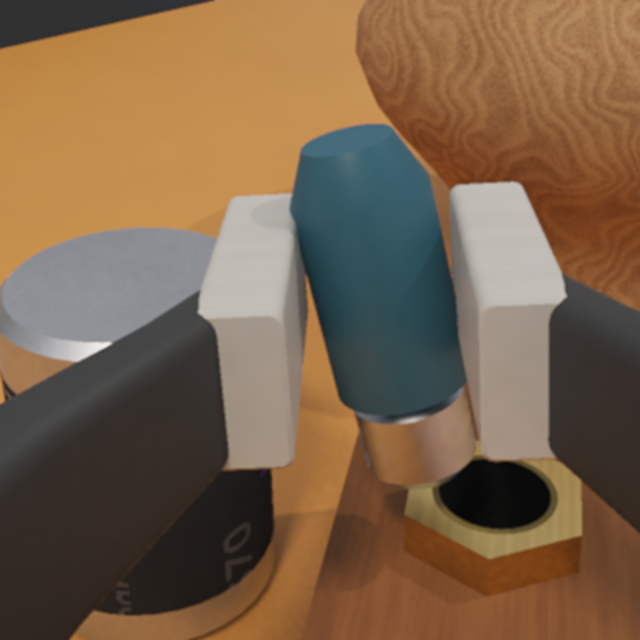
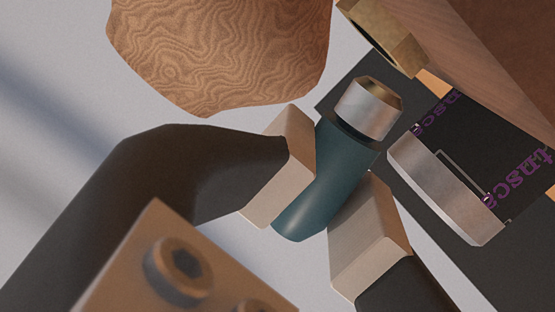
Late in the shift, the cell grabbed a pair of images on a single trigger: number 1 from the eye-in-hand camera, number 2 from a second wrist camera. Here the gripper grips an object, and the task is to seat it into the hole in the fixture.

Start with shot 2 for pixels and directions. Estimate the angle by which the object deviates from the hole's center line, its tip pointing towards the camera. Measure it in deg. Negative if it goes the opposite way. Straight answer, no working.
7
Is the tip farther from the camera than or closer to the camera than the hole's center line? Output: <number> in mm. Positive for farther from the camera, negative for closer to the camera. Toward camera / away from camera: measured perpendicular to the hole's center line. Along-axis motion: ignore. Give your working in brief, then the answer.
Shot 2: tip at (383, 87), hole at (372, 41)
Shot 1: tip at (424, 466), hole at (494, 492)
Let g be the gap along the axis, d the offset away from shot 2's camera, and s the offset downward in shot 2
s ≈ 10.3 mm
In shot 2 it looks 6.0 mm out along the axis: 1.0 g + 0.07 d = 6.0
In shot 1 it looks 2.6 mm out along the axis: 0.79 g + 0.58 d - 0.22 s = 2.6
Solving: g = 6.0 mm, d = 0.2 mm
=> 0.2
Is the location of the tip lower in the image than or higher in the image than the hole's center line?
lower
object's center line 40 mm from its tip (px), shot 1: (361, 201)
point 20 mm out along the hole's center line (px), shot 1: (501, 373)
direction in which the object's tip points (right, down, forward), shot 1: [0.24, 0.91, 0.33]
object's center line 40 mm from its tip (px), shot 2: (301, 205)
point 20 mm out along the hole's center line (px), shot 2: (317, 97)
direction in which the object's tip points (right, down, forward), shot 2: [0.52, -0.80, -0.31]
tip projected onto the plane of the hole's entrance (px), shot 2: (401, 70)
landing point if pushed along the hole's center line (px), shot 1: (424, 501)
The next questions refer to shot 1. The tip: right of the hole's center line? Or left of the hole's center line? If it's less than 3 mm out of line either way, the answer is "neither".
left
